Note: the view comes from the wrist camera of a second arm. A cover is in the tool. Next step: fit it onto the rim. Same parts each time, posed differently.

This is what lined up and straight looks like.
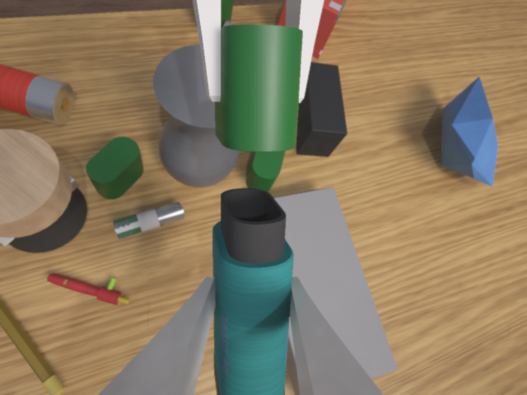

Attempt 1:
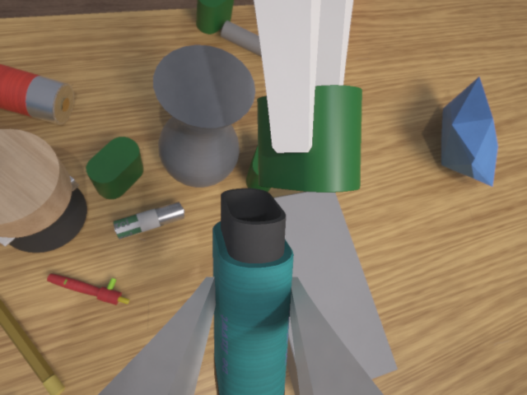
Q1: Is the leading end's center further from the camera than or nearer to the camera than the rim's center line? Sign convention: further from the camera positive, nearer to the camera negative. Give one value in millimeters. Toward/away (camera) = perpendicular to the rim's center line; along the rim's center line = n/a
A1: 5.9
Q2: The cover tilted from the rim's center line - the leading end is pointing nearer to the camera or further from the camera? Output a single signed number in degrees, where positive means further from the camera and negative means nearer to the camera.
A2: -11
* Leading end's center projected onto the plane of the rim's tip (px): [305, 201]

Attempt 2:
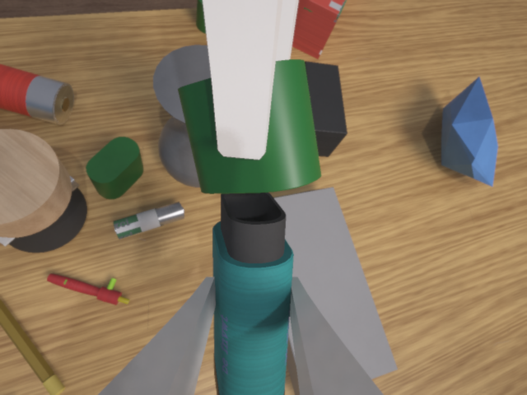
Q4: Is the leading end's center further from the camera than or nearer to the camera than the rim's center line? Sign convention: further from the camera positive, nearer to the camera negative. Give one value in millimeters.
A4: -12.1
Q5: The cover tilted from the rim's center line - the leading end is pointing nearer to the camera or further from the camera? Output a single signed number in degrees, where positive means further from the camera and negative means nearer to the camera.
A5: -6
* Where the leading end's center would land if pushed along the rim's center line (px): [257, 216]

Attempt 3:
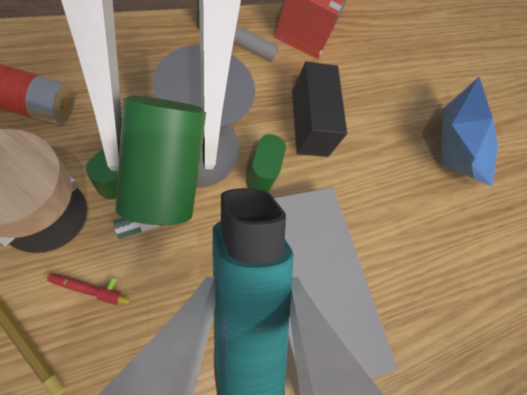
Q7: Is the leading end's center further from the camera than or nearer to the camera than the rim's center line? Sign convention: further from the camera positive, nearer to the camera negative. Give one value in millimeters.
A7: -1.9
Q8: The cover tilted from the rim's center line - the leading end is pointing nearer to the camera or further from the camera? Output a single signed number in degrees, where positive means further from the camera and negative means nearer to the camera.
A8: -2
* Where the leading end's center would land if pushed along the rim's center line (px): [157, 207]

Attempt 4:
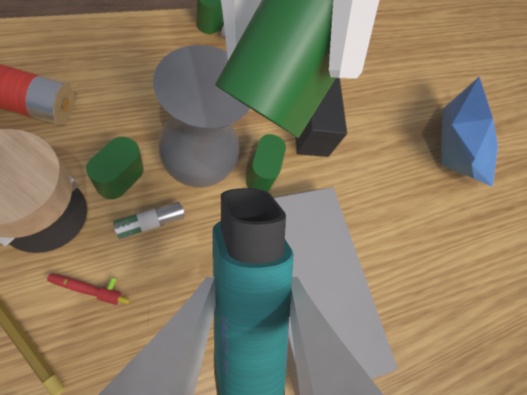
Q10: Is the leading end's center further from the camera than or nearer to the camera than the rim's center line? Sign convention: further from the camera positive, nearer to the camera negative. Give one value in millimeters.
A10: -7.8
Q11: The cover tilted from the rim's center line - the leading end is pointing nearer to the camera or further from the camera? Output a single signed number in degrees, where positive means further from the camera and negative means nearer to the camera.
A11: -6
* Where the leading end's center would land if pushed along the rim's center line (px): [257, 211]

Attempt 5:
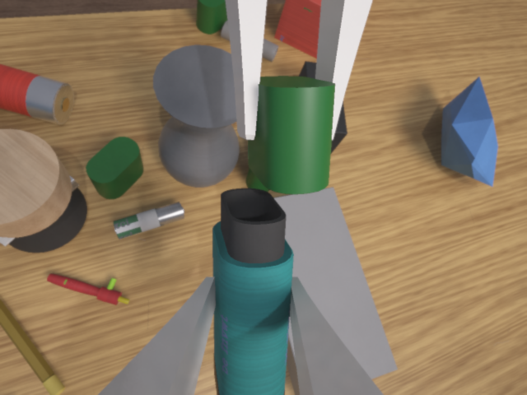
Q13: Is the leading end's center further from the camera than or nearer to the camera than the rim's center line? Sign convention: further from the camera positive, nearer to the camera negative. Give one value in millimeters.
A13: 8.1
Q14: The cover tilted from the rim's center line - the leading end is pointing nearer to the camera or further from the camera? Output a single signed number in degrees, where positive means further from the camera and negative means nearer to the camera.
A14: 5
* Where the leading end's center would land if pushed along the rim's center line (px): [284, 197]

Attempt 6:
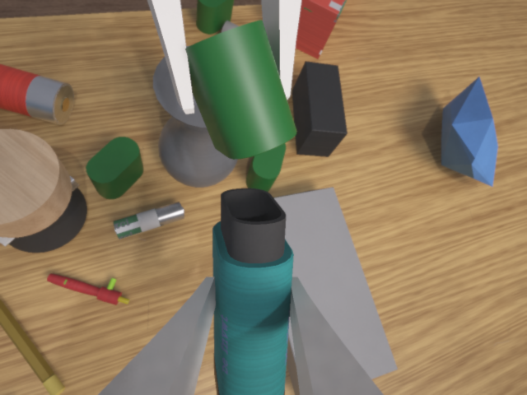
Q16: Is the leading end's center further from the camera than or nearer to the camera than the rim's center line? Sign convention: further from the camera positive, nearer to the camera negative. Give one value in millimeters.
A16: 0.0
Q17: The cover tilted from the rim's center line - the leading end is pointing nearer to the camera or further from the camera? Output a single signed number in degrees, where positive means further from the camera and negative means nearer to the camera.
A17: 4
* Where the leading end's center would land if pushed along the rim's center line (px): [251, 203]
